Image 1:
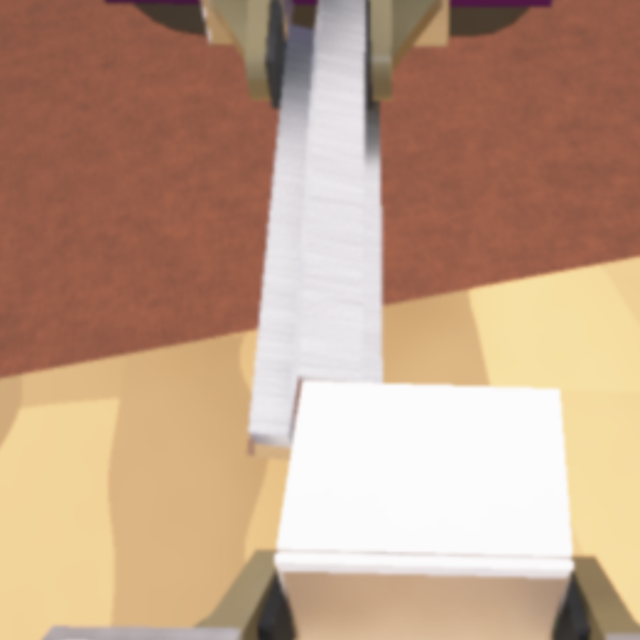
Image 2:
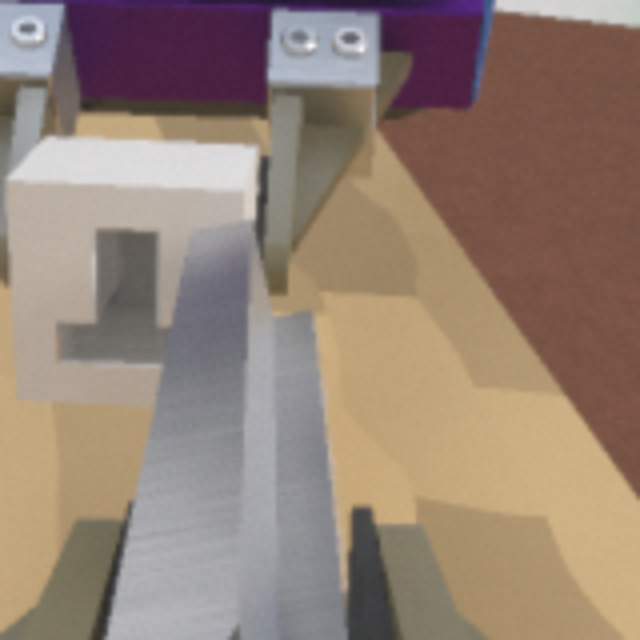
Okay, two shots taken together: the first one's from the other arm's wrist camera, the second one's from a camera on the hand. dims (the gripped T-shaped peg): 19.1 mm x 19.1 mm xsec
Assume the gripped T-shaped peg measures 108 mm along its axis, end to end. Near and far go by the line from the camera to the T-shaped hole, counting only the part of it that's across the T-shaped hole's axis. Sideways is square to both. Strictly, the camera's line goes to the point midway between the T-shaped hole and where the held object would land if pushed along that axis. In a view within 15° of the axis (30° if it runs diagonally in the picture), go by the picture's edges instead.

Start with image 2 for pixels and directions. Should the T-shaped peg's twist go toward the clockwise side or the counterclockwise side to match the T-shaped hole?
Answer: clockwise

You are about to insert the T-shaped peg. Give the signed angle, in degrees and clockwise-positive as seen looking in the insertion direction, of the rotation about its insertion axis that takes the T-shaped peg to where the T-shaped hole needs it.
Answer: +13.1°
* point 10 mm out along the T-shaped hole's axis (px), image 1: [432, 410]
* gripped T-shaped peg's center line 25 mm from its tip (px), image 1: [325, 299]

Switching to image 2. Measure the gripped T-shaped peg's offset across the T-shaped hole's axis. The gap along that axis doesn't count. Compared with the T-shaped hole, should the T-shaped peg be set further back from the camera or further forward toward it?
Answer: Further back

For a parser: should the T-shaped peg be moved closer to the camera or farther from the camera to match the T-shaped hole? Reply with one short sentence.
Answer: It should be moved farther from the camera.
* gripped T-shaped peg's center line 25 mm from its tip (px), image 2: [232, 350]
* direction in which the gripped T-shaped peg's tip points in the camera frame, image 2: [-0.02, -0.36, 0.93]
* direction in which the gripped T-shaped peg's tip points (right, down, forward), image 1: [0.06, 0.84, -0.55]
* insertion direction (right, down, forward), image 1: [-0.01, 0.81, -0.59]
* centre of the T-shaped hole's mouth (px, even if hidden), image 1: [430, 464]
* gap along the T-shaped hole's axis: 0.34 cm
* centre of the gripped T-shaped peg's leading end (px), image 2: [236, 291]
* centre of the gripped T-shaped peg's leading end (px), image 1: [320, 428]

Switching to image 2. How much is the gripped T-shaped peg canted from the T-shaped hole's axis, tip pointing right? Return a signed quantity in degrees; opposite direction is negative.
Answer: -2.7

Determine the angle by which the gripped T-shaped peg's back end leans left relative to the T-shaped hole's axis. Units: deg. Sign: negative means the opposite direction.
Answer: -2.7
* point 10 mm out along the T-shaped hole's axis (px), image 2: [114, 324]
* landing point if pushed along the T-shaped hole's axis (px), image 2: [238, 283]
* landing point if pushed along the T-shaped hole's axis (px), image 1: [318, 447]
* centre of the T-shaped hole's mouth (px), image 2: [126, 299]

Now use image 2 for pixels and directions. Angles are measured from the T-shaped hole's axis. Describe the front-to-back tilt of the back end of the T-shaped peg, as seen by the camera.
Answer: Leaning toward the camera

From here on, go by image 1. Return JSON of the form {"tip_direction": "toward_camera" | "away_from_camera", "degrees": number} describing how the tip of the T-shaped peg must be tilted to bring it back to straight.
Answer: {"tip_direction": "toward_camera", "degrees": 2.4}

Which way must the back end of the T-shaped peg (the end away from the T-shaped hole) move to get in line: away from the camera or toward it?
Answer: Away from the camera

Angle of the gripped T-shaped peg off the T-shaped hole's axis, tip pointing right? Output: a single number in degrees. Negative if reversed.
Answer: 4.0

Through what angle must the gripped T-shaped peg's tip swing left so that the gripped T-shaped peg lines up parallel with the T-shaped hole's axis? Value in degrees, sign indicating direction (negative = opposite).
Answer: 4.0
